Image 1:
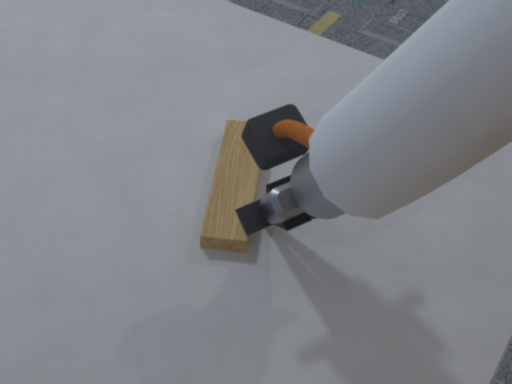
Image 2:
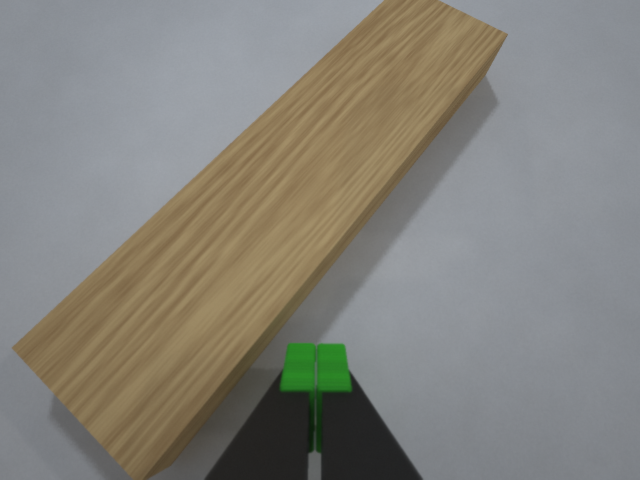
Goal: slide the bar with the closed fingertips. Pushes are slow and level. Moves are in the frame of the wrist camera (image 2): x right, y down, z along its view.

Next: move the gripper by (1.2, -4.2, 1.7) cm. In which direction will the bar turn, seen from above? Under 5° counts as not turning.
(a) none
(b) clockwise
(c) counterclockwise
a

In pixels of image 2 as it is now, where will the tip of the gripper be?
(356, 206)
